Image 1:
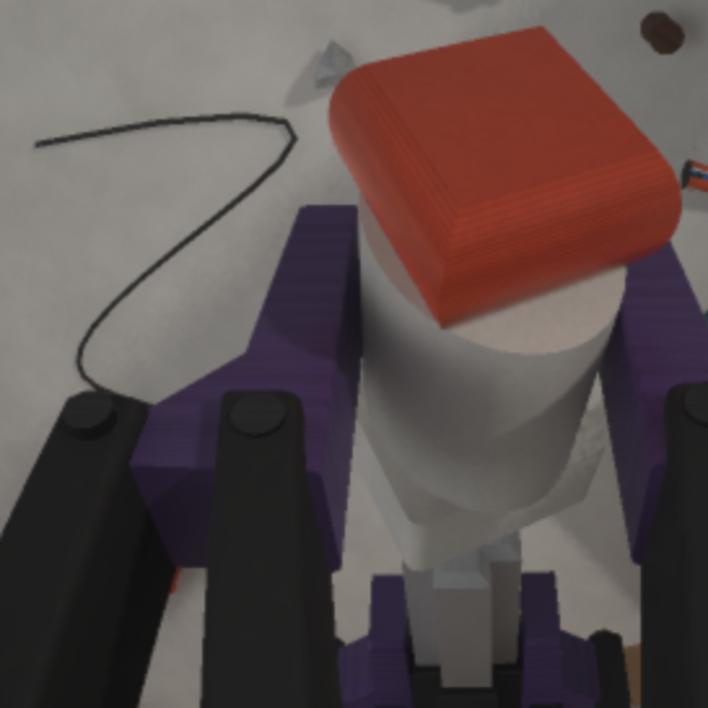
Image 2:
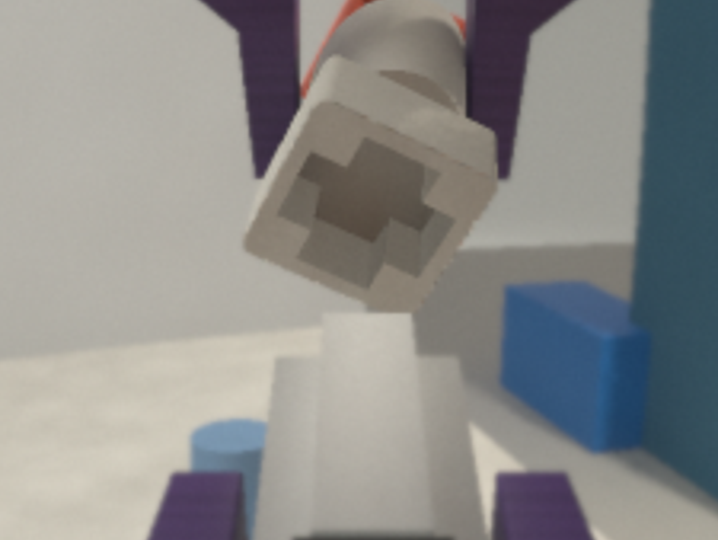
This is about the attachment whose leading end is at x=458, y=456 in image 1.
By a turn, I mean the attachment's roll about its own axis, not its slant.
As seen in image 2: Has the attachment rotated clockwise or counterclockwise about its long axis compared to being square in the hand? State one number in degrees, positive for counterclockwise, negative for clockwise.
-25.8

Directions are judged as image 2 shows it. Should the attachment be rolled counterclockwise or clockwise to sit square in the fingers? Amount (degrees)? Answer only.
counterclockwise, 25.8°

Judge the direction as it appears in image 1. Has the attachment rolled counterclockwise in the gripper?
yes
